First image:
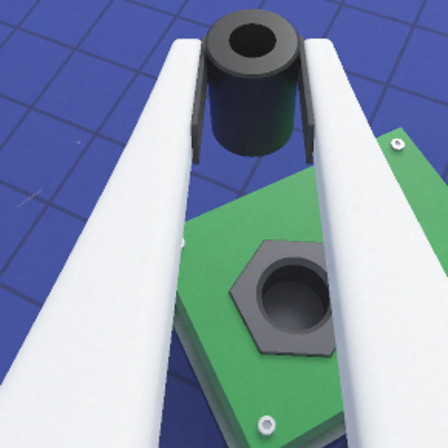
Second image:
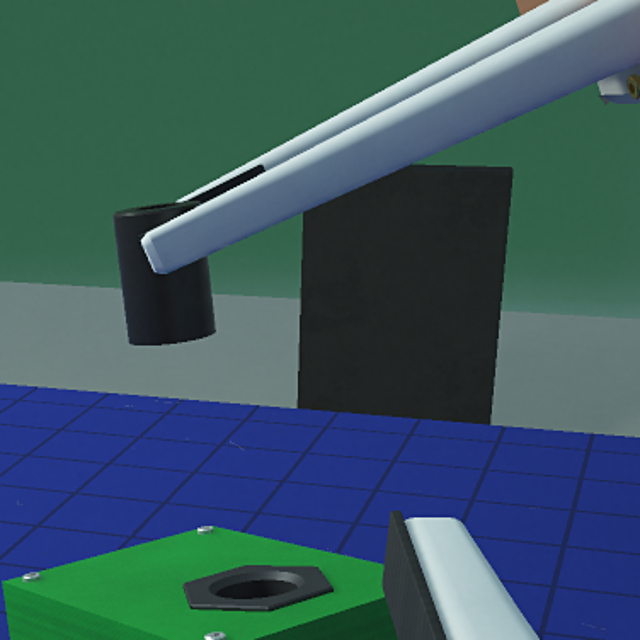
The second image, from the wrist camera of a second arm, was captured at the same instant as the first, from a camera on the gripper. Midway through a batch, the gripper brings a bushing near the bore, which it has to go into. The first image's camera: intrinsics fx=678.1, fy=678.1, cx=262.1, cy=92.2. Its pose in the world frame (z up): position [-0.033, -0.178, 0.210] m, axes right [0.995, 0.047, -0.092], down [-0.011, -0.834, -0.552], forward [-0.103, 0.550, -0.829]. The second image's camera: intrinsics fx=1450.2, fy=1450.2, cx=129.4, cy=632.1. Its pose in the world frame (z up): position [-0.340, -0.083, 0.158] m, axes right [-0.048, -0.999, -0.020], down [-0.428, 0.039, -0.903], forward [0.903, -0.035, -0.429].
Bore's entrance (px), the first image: [296, 294]
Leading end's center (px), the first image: [252, 122]
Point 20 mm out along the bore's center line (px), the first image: [303, 263]
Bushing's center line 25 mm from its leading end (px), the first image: [252, 41]
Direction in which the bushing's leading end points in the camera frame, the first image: [-0.01, 0.63, 0.77]
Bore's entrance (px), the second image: [256, 584]
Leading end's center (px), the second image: [172, 336]
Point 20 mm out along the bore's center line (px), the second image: [248, 497]
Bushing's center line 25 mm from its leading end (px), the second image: [157, 209]
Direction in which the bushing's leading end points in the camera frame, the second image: [0.13, 0.93, 0.34]
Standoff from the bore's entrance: 58.1 mm
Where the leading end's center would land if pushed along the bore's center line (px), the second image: [200, 610]
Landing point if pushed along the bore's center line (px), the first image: [243, 242]

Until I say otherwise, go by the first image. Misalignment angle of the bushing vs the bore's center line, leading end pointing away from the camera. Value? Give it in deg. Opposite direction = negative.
-1

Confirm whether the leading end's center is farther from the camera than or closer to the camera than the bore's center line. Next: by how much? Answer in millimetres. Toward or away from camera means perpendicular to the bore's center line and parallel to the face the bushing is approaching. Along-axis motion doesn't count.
Farther, 12.3 mm

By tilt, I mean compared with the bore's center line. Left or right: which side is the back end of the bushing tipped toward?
Left

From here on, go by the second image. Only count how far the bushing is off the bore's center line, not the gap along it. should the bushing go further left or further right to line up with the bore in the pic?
further right

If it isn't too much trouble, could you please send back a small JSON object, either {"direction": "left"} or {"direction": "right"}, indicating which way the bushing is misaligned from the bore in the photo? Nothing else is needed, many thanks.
{"direction": "left"}

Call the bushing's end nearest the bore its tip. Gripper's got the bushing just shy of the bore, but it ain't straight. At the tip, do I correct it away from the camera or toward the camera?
Toward
